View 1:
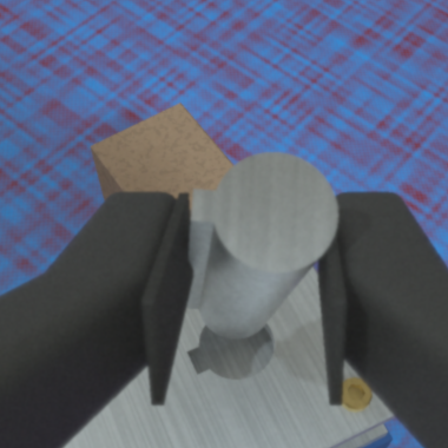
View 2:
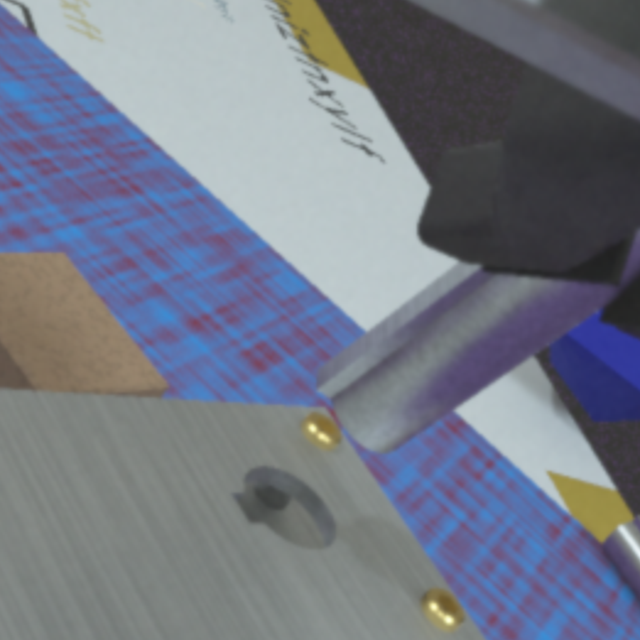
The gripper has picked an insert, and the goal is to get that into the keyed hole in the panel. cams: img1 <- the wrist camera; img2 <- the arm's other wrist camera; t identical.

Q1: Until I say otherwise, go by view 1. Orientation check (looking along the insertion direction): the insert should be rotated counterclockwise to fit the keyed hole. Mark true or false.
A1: True
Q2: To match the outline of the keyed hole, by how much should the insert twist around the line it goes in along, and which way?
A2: Anticlockwise, 27°.
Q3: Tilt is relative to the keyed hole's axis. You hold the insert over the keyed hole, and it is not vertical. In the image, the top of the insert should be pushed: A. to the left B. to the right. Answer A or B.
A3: A
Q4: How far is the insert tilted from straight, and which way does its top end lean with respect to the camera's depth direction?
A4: 16 degrees, top end toward the camera
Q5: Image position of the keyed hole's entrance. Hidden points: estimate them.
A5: (236, 343)
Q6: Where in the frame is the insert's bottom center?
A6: (235, 301)
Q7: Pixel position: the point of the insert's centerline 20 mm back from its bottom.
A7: (248, 273)
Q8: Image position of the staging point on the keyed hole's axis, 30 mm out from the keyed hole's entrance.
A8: (238, 253)
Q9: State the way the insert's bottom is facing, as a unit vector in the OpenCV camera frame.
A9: [-0.14, 0.27, 0.95]
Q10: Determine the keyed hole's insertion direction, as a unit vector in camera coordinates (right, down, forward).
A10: [-0.06, 0.53, 0.85]
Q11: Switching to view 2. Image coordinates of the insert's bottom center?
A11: (368, 408)
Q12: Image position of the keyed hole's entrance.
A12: (290, 507)
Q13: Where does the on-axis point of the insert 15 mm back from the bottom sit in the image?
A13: (460, 341)
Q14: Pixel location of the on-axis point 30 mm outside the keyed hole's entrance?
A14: (442, 317)
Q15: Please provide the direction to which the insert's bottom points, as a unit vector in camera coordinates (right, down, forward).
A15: [-0.67, 0.54, 0.51]
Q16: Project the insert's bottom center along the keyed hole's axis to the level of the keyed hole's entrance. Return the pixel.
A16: (288, 507)
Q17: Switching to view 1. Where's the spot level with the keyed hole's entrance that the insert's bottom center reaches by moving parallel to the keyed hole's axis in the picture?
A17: (234, 344)
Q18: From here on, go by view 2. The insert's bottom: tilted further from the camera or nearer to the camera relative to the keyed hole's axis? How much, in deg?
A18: 12° further
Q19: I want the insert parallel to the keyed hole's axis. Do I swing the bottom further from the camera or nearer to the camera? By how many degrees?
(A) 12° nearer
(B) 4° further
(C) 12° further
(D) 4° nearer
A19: A
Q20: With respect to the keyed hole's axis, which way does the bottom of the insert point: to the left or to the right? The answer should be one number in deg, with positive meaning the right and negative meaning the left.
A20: -12
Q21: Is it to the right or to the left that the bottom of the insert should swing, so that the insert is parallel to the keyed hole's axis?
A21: Right
